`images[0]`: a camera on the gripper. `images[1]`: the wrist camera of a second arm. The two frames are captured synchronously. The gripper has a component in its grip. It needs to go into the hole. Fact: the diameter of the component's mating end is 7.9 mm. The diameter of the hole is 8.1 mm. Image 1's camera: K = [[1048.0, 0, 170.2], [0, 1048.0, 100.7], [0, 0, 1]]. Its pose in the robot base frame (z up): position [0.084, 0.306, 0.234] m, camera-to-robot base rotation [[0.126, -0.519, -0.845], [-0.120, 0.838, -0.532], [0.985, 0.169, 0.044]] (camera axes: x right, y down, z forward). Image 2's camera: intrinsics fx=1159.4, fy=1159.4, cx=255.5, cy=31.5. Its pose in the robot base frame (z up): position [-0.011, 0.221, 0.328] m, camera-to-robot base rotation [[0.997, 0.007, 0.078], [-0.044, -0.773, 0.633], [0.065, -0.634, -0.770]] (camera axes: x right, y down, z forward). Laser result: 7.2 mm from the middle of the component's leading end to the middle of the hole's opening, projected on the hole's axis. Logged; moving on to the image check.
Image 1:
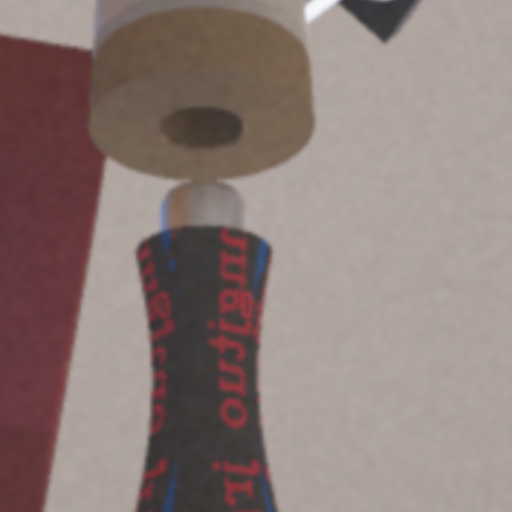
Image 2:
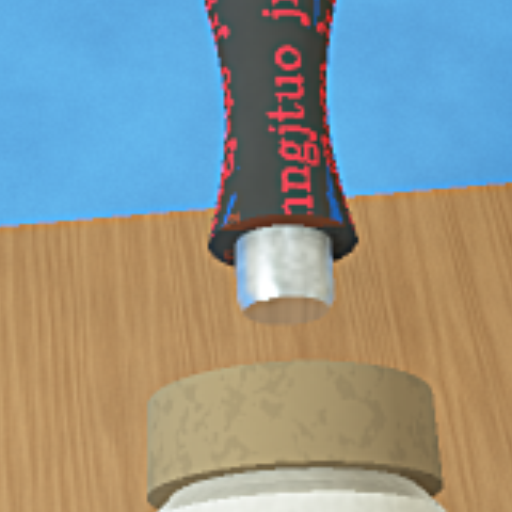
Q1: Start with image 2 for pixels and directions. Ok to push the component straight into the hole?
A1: Yes. It's lined up and straight, so guide it straight in.
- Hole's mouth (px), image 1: [201, 130]
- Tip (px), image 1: [203, 197]
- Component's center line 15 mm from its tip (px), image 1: [204, 356]
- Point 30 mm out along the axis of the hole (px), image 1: [205, 450]
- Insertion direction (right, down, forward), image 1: [0.00, -0.85, 0.52]
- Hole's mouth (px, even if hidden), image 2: [290, 403]
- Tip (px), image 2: [286, 311]
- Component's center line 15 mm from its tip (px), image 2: [277, 143]
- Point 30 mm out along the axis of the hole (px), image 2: [272, 66]
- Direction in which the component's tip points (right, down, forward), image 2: [0.04, 0.84, -0.54]
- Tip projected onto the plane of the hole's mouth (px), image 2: [291, 403]
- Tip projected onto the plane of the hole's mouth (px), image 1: [202, 129]
